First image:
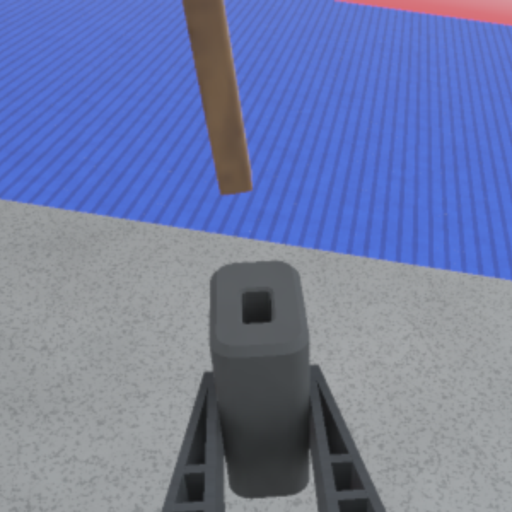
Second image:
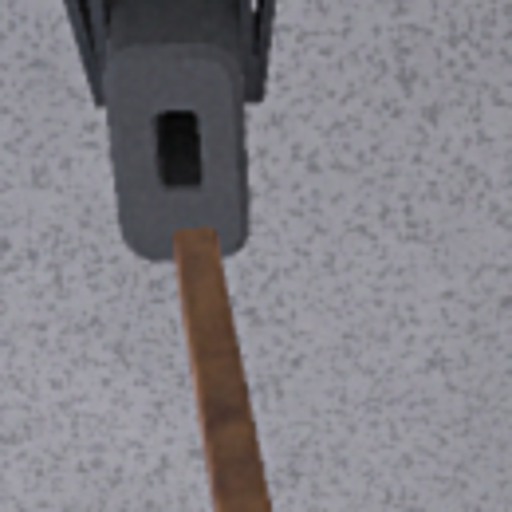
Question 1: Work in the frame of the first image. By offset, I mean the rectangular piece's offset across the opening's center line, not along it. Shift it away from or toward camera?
Toward

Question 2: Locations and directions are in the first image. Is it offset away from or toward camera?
Away

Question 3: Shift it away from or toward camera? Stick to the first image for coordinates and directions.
Toward

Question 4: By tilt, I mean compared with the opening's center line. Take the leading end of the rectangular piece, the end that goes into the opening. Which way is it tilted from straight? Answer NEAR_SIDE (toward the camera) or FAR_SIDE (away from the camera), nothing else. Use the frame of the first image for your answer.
NEAR_SIDE

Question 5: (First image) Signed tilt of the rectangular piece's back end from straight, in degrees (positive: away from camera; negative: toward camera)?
+4°

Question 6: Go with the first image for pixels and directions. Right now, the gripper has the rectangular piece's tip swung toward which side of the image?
Right

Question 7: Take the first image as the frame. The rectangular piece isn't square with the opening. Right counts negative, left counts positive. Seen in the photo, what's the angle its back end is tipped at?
5°

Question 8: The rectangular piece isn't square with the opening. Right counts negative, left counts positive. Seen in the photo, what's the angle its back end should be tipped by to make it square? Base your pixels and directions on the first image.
-5°

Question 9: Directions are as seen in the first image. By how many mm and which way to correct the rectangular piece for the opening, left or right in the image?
2 mm right

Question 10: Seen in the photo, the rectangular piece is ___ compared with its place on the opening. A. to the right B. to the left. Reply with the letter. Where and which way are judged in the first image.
B

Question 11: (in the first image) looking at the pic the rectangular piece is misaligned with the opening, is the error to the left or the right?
to the left
